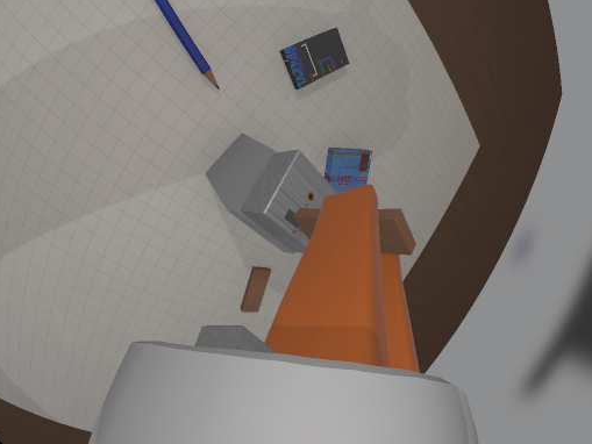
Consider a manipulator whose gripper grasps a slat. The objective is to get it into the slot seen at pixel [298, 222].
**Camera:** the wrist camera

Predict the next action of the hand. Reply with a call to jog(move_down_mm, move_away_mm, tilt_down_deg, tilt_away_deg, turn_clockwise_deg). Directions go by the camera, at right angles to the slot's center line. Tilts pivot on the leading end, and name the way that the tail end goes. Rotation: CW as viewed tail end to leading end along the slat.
jog(-1.7, 7.3, 1, 3, -16)
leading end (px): [305, 226]
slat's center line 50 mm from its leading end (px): [384, 232]
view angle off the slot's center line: 43 degrees
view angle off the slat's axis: 42 degrees
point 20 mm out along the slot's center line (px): [323, 225]
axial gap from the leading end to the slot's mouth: 0.014 m
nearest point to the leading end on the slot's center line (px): [315, 224]
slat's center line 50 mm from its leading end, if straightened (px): [387, 234]
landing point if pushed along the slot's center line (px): [288, 224]
